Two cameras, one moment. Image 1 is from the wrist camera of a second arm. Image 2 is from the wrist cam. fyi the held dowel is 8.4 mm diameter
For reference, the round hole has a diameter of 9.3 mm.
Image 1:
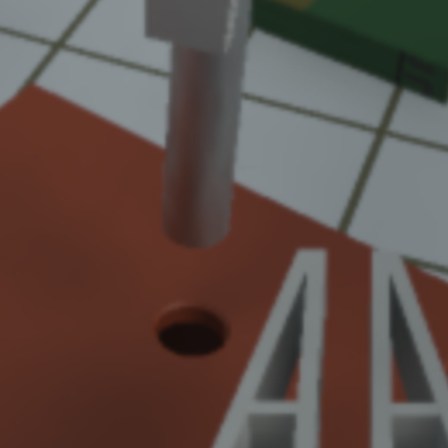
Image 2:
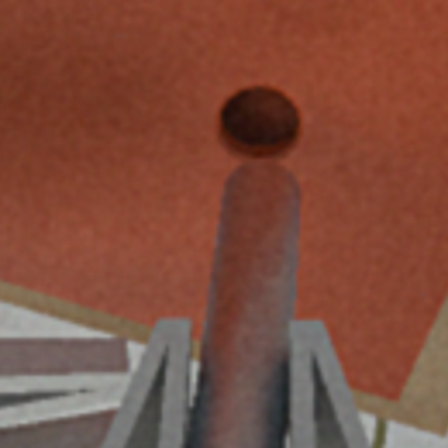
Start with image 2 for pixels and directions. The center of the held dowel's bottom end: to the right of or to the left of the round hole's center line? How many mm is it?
0 mm

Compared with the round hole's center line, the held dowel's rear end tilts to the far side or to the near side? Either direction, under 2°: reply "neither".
neither

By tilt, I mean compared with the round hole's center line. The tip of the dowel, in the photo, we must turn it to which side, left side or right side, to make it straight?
left

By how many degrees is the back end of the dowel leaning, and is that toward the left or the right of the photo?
3°, toward the left.

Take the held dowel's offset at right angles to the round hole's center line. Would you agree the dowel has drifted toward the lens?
Yes

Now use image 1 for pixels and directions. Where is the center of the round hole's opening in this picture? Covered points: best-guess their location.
(191, 328)

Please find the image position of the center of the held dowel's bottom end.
(195, 224)

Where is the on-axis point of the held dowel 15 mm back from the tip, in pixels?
(202, 132)

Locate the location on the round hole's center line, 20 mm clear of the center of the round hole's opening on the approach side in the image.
(201, 215)

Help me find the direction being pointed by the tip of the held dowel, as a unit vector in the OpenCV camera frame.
[-0.12, 0.82, 0.56]

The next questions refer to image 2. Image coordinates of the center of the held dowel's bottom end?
(261, 194)

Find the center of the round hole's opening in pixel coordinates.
(259, 125)

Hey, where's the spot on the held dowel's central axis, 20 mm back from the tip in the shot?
(251, 295)

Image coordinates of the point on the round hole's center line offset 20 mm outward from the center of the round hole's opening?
(258, 210)

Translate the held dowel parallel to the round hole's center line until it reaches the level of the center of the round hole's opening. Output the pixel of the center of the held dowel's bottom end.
(262, 119)

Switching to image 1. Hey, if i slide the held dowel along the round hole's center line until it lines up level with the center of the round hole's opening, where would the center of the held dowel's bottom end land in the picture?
(186, 325)

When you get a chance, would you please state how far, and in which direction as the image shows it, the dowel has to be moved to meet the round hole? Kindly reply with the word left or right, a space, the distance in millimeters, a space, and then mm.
right 1 mm

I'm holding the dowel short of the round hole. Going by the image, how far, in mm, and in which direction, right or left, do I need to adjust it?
1 mm, right

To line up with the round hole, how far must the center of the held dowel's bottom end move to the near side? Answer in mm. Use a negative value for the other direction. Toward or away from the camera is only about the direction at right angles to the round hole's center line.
0
